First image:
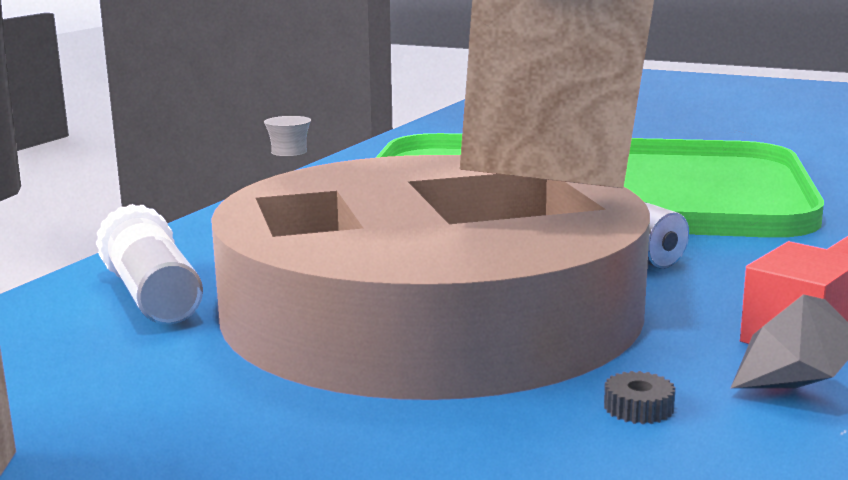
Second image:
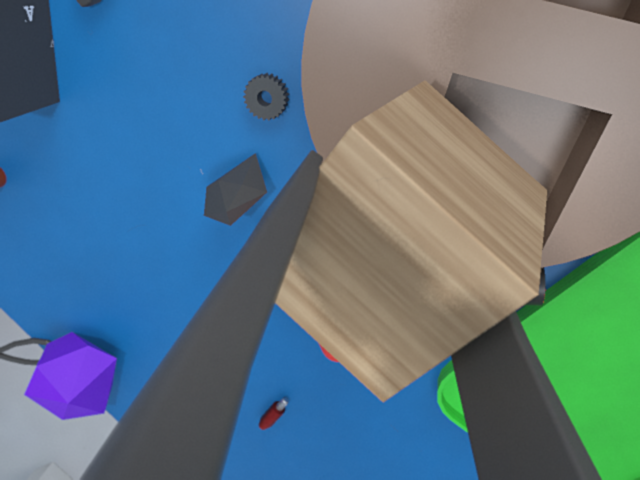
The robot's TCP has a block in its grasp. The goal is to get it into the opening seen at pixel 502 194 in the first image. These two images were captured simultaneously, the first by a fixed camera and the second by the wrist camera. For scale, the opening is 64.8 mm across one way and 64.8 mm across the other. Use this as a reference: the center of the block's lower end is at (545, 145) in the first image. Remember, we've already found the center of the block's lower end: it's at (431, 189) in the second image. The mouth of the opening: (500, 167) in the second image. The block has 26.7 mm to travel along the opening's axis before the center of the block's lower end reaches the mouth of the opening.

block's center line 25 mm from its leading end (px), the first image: (552, 85)
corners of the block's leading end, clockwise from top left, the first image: (477, 107), (623, 123), (623, 189), (459, 170)
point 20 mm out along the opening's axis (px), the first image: (502, 147)
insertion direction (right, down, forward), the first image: [0.02, 0.95, 0.32]
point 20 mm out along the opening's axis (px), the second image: (505, 184)
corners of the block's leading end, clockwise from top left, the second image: (425, 79), (547, 189), (436, 282), (334, 189)
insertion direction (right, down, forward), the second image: [0.20, -0.47, 0.86]
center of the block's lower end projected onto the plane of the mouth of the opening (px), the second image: (432, 166)
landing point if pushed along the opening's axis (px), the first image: (544, 211)
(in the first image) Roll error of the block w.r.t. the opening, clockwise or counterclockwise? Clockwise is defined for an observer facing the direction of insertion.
clockwise
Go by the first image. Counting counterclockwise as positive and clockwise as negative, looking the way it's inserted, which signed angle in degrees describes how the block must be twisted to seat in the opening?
24°
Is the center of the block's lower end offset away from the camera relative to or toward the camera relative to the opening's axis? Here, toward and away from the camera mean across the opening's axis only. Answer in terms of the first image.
toward
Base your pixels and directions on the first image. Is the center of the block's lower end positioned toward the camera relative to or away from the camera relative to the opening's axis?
toward
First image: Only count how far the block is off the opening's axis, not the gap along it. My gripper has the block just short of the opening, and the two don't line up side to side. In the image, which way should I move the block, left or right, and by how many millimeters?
Left, 17.1 mm
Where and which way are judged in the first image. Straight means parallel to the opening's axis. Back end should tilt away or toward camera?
away
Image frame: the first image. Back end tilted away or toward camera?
toward
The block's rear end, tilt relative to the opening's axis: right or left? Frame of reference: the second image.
left
